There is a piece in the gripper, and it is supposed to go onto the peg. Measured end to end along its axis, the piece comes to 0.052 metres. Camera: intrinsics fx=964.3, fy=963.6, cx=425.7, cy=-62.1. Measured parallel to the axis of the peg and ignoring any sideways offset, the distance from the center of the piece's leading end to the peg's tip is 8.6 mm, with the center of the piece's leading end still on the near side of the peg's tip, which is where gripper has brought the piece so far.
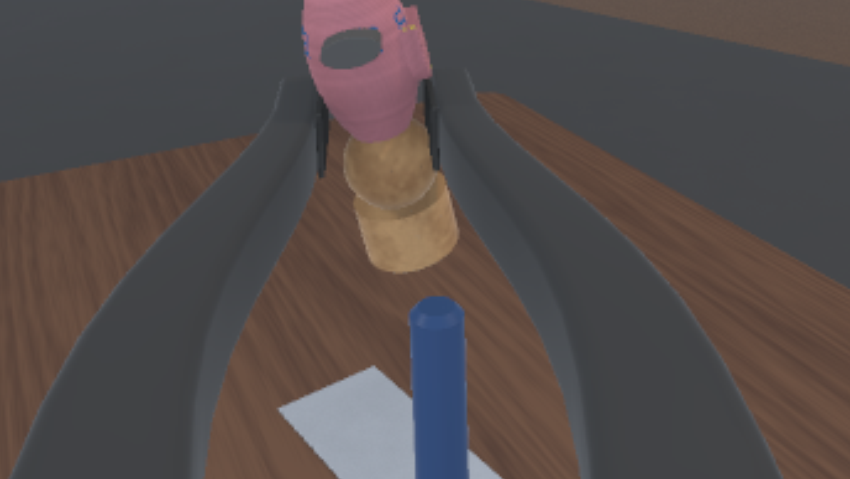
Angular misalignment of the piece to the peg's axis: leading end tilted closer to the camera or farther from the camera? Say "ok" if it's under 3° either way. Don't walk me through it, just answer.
Farther
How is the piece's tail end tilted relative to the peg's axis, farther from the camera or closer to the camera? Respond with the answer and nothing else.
Closer
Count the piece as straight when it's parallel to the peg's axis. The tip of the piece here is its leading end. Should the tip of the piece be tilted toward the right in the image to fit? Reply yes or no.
no
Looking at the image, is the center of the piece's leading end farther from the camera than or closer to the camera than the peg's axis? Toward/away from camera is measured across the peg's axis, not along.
Farther
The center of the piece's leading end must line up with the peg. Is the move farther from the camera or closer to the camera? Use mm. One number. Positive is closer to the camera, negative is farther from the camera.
5.7
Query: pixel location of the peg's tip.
x=436, y=305
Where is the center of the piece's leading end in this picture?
x=413, y=243
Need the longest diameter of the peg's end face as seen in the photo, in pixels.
38
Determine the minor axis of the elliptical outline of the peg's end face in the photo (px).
20
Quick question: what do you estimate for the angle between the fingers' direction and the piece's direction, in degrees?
83.3
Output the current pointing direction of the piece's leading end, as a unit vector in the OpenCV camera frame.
[0.22, 0.93, 0.29]
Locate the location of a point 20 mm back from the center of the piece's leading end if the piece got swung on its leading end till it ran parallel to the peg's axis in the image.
x=409, y=134
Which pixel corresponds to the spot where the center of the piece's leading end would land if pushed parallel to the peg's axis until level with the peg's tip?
x=415, y=288
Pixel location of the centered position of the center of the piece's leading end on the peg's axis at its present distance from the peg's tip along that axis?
x=434, y=258
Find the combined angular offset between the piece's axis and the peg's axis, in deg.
13.4
